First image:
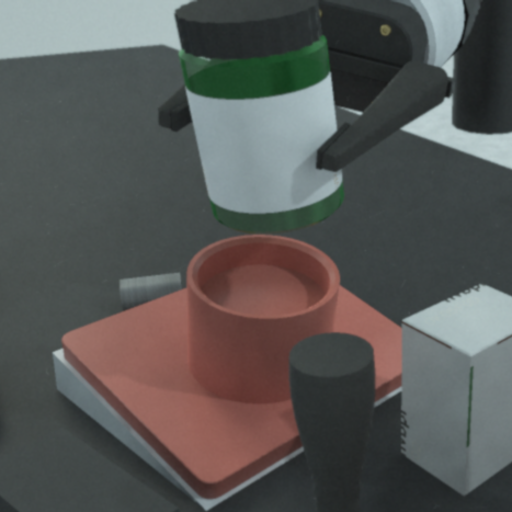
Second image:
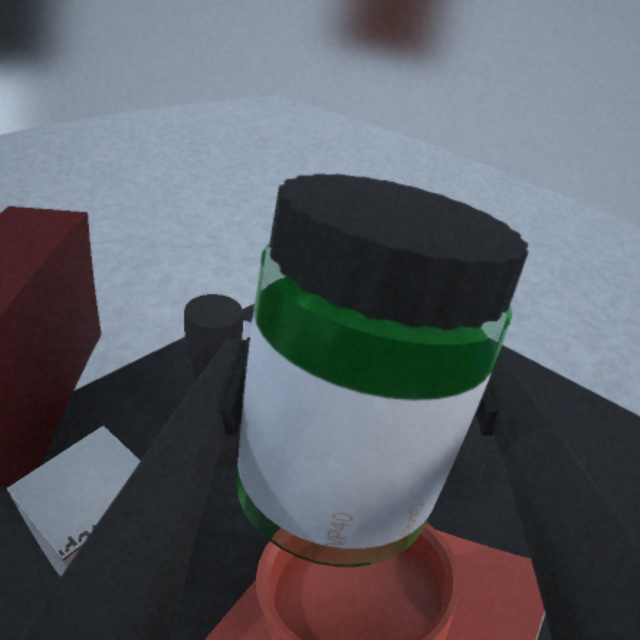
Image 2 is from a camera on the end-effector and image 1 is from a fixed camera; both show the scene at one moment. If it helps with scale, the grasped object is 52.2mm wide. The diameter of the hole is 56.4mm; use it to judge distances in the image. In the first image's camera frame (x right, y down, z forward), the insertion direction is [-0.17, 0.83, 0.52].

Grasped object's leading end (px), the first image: (279, 205)
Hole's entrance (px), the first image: (265, 273)
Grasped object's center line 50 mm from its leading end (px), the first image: (260, 84)
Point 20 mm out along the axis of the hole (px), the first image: (267, 234)
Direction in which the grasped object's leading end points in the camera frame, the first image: [0.03, 0.86, 0.51]
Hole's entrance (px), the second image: (357, 575)
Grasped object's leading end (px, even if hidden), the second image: (333, 491)
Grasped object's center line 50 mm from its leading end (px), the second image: (373, 335)
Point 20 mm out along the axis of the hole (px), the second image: (357, 540)
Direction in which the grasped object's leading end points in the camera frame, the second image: [-0.22, 0.90, 0.38]
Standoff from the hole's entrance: 37.5 mm
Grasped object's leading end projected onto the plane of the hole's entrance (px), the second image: (338, 564)
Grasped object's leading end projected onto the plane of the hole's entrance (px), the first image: (274, 282)
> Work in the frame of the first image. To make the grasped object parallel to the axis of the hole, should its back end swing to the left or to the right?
Right
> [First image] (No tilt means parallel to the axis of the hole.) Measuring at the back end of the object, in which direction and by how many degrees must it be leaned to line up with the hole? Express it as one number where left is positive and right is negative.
-12°
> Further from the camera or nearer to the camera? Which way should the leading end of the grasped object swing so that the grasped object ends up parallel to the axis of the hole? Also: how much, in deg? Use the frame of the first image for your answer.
Further, 3 degrees
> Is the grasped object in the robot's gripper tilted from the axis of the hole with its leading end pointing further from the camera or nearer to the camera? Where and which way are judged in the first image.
Nearer
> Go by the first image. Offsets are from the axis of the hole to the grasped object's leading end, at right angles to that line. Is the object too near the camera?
Yes
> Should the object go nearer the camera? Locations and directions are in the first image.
No
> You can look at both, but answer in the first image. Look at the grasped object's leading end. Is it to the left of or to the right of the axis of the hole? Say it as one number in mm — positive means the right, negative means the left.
4.2
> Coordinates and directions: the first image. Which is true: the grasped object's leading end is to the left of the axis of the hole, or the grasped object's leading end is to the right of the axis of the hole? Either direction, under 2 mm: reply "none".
Right
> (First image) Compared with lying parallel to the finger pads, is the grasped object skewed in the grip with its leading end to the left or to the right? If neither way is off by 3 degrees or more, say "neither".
Right
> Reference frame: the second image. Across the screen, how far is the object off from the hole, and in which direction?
6.1 mm to the left
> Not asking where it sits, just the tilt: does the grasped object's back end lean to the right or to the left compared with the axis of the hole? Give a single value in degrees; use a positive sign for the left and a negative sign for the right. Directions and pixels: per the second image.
-12
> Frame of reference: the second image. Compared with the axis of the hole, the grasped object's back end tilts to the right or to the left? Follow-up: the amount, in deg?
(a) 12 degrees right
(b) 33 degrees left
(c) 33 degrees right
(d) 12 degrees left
a
